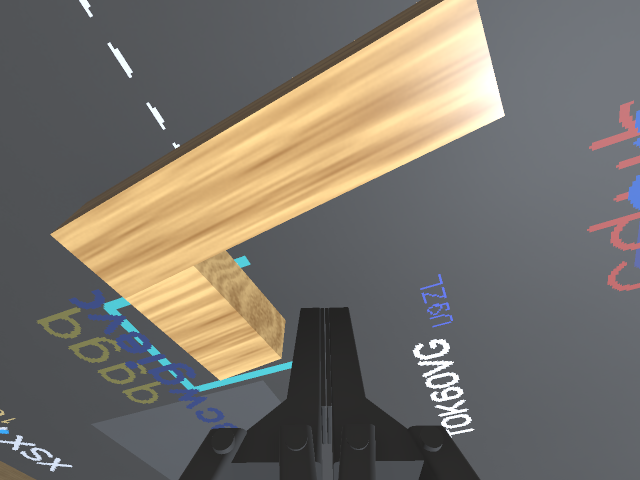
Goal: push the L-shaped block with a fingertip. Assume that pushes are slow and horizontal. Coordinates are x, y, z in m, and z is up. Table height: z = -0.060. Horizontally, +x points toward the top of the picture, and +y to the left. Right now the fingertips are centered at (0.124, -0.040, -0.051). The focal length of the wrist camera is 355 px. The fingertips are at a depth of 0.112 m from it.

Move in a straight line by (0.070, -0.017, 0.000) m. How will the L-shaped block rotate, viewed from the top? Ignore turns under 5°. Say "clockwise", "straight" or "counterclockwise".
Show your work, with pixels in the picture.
The push goes from (324, 327) to (408, 91).
In the picture, it goes mostly up.
The center of mass is at (244, 217).
The push's line passes right of the center of mass.
Pushing up, right of the center of mass, turns it counterclockwise.
Answer: counterclockwise

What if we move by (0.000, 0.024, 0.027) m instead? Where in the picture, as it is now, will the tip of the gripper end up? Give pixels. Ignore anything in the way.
(230, 410)

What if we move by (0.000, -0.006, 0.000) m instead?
(343, 327)
